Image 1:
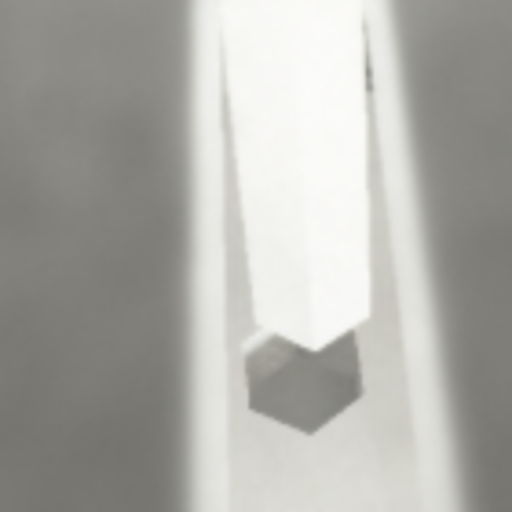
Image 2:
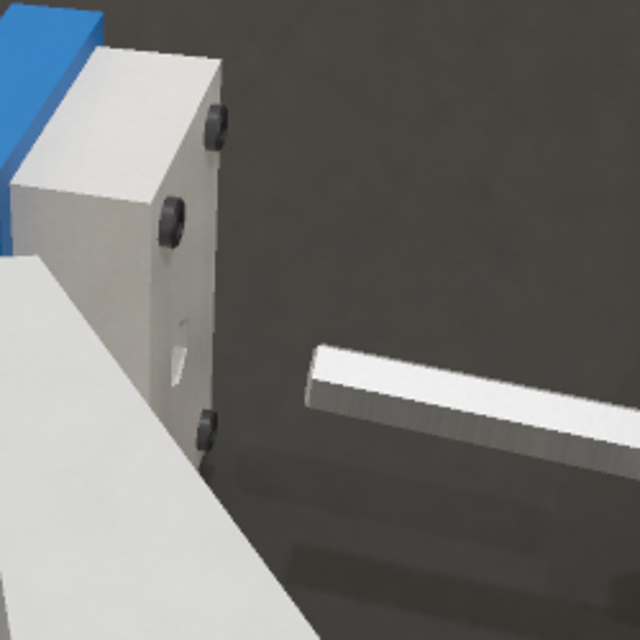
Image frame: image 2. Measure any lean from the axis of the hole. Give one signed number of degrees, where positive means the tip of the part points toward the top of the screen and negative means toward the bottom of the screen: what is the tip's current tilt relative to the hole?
2.2
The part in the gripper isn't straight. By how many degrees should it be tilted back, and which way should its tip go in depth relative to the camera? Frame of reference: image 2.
2.1°, tip away from the camera
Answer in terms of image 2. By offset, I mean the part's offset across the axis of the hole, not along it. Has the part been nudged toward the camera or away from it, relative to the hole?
Toward it
